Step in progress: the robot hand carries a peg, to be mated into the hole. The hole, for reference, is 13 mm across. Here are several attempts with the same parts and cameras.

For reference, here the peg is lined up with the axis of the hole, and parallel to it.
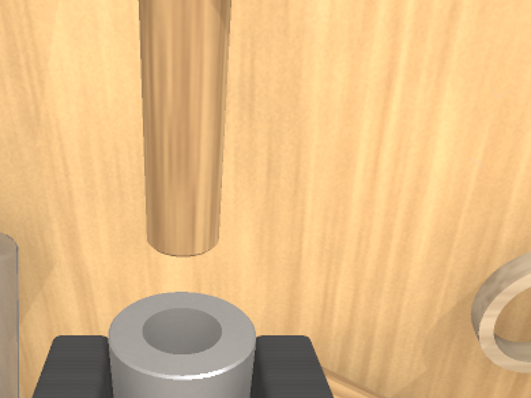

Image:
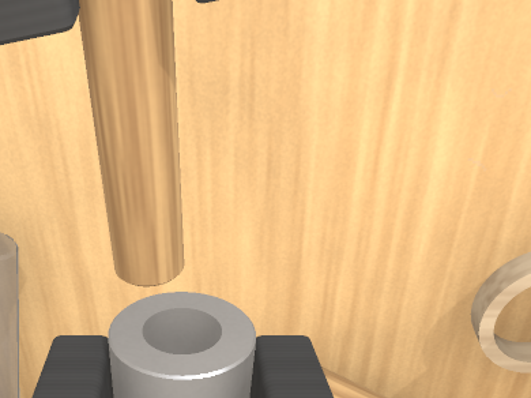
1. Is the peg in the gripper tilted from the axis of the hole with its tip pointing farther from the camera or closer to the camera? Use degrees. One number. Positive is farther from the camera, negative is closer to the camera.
3
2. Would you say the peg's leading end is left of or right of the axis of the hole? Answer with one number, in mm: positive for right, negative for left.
-4.9
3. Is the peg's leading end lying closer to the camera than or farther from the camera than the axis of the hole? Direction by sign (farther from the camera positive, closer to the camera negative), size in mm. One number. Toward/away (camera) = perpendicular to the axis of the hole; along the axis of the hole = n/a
-0.1
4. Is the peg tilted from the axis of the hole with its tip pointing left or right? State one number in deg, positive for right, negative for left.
3
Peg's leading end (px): (149, 268)

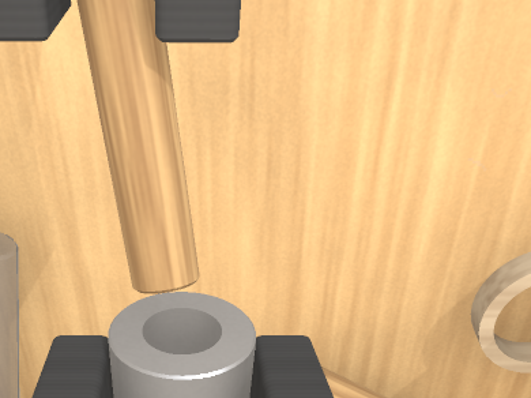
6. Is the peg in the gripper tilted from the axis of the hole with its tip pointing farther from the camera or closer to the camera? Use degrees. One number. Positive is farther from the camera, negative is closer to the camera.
-16
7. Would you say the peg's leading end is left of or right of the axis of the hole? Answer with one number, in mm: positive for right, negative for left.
-2.4
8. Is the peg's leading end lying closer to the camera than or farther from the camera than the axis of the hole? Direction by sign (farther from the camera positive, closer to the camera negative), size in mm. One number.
0.1
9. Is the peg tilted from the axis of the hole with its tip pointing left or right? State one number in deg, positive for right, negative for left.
9
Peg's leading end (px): (166, 284)

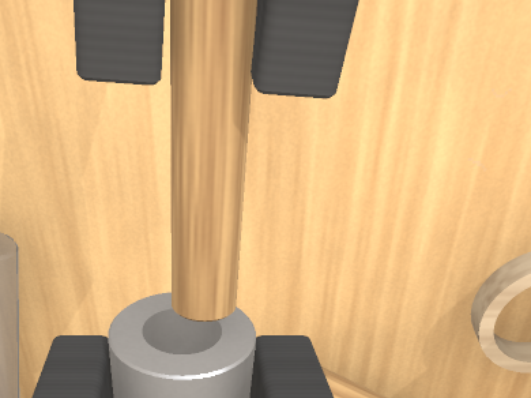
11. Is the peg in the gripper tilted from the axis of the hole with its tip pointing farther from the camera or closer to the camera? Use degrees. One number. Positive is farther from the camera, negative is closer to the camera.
-5
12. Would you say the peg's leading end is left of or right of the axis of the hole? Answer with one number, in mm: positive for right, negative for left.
3.4
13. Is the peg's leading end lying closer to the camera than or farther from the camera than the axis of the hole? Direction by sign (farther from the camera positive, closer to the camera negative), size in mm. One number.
2.2
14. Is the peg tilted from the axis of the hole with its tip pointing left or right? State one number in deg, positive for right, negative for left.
0
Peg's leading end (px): (203, 307)

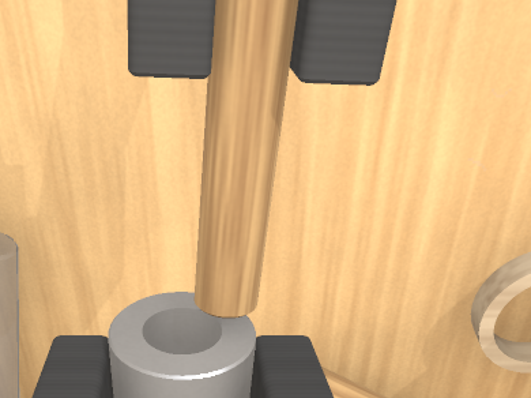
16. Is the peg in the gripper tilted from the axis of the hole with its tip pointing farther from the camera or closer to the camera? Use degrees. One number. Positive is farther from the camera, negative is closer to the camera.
-4
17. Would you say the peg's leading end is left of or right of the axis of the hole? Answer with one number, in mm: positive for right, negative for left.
6.9
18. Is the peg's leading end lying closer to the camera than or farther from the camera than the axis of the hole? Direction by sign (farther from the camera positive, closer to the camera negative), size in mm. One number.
4.7
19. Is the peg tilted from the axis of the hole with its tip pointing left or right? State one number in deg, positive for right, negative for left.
-2
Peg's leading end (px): (225, 303)
